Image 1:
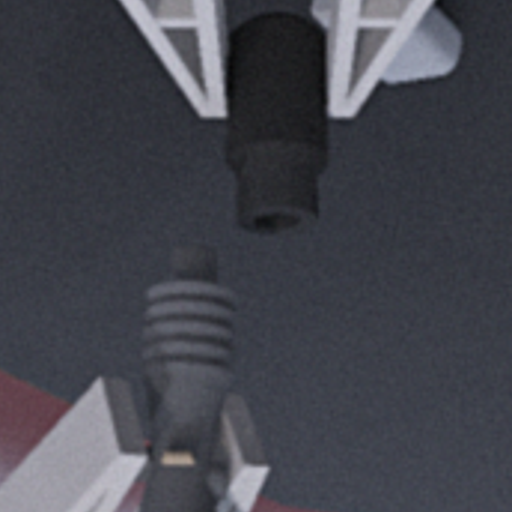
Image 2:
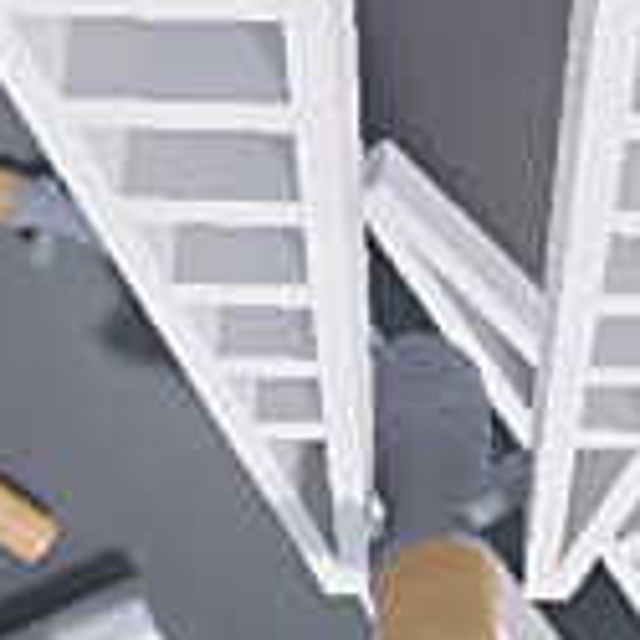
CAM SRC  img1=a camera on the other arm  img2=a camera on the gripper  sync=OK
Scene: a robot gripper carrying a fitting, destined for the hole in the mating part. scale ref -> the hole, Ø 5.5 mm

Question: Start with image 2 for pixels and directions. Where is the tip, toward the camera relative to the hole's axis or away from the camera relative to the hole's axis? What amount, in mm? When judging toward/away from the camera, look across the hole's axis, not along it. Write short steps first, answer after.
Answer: Image 2: tip at [419, 359], hole at [287, 324]
Image 1: tip at [195, 253], hole at [277, 221]
Let g be the gap along the axis, d the offset away from image 2's camera, and s the offset to the right in image 2
s ≈ 10.9 mm
In image 2 it looks 1.4 mm out along the axis: 0.5 g + 0.87 d - 0.05 s = 1.4
In image 1 it looks 3.5 mm out along the axis: 0.94 g - 0.27 d - 0.22 s = 3.5
Solving: g = 5.9 mm, d = -1.2 mm
Final answer: toward, 1.2 mm
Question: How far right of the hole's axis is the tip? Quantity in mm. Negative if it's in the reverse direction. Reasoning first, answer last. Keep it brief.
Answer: Tip at [419, 359], hole at [287, 324]
Gap along the axis ≈ 6.0 mm
Pushed straight in, it lands at [419, 322]
Its miss has a component of 131.8 px right
Scale that way ≈ 12.11 px/mm
Offset = 131.8 / 12.11 = 10.9 mm
Final answer: +10.9
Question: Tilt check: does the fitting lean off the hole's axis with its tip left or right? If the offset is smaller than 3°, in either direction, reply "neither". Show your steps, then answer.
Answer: Tip at [419, 359]
30 mm back along its center line: [432, 584]
If it were straight, that would be at [415, 584]
The difference has a component of 17.2 px right
At about 14.52 px/mm, that's 17.2 / 14.52 = 1.2 mm
Its back end leans asin(1.2 / 30) = 2° that way, so its tip points left
Final answer: neither
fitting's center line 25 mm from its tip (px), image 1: [180, 481]
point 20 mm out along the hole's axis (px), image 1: [277, 389]
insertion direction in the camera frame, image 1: [0.00, -0.90, 0.43]
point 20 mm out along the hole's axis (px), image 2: [271, 458]
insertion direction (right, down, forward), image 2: [0.01, -0.60, 0.80]
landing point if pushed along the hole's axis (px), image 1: [196, 204]
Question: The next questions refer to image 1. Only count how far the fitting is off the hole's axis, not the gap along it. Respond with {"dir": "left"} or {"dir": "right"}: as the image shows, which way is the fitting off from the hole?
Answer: {"dir": "left"}
